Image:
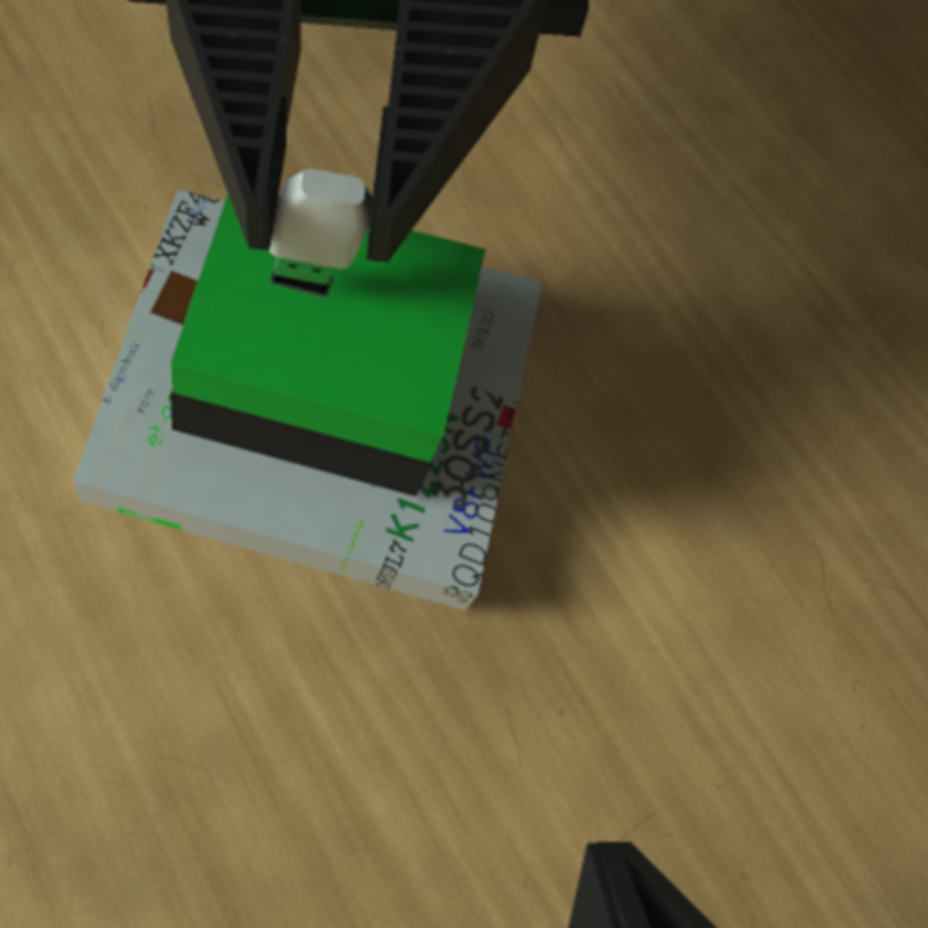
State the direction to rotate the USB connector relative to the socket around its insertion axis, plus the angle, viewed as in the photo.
clockwise, 7°
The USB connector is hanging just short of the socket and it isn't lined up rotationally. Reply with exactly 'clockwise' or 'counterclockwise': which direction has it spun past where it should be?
counterclockwise
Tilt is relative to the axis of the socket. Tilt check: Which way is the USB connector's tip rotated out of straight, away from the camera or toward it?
The tip is rotated 2° away from the camera.
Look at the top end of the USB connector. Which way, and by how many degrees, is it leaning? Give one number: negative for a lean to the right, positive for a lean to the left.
-6°
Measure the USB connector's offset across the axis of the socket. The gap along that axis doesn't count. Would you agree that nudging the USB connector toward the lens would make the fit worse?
Yes
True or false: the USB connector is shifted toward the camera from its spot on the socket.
True
